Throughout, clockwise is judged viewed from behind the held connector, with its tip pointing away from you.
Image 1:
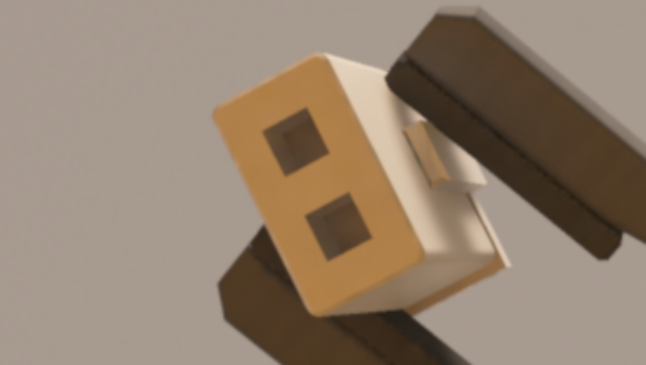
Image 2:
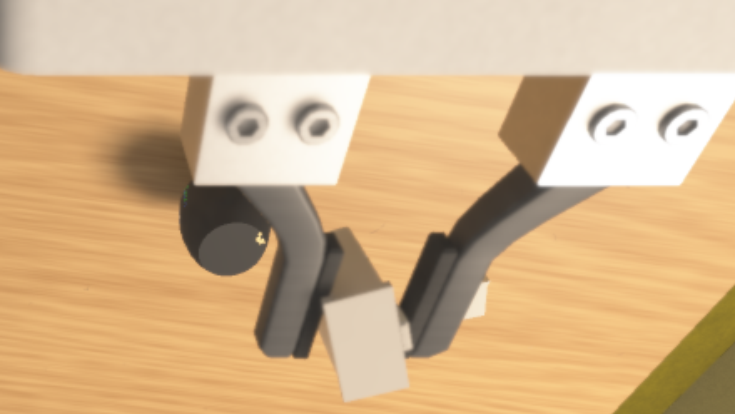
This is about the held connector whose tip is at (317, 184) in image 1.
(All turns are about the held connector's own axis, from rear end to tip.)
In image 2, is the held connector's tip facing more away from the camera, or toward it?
away

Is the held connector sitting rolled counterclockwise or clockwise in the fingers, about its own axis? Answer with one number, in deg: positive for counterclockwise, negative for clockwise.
21

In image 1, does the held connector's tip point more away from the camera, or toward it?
toward
